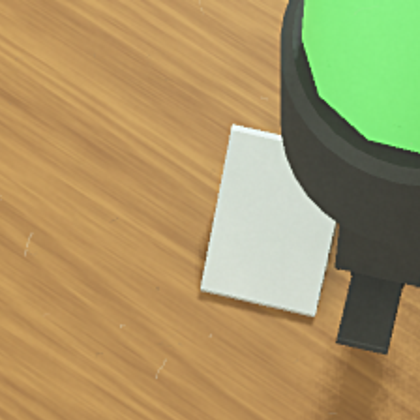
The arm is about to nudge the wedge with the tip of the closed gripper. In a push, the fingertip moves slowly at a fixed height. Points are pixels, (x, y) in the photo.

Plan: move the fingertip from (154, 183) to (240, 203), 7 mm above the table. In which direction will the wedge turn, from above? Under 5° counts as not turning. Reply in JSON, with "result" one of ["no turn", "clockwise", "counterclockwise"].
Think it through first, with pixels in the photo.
In the photo, it goes mostly right.
The center of mass is at (279, 208). Projected to the push's height, it's at (279, 213).
The push's line passes through the center of mass.
Pushing right, through the center of mass, slides it with almost no turn.
Answer: {"result": "no turn"}
